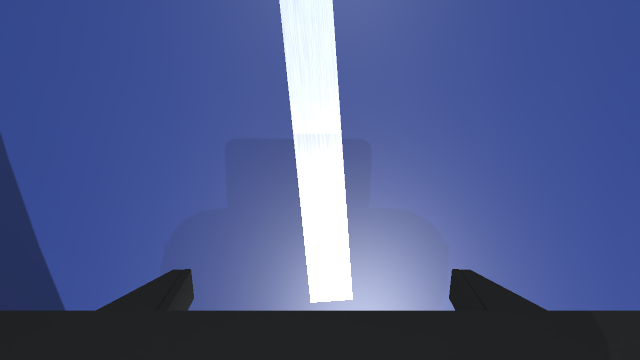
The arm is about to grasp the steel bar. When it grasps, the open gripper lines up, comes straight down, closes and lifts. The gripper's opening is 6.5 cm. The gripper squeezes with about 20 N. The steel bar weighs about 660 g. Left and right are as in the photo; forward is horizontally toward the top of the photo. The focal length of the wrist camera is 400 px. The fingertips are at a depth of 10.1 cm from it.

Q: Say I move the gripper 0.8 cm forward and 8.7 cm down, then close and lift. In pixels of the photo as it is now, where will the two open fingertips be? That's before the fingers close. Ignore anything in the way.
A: (249, 164) and (392, 164)

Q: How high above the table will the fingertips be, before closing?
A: 2.8 cm

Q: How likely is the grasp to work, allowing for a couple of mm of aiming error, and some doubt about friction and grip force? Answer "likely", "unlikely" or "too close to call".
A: too close to call

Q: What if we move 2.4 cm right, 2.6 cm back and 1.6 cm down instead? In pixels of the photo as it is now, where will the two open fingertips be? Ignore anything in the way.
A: (294, 329) and (504, 330)

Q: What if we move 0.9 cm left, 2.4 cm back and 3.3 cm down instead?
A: (204, 293) and (389, 293)

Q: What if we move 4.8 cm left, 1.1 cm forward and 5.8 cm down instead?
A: (111, 176) and (280, 176)

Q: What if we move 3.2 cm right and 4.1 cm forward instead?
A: (320, 119) and (612, 119)
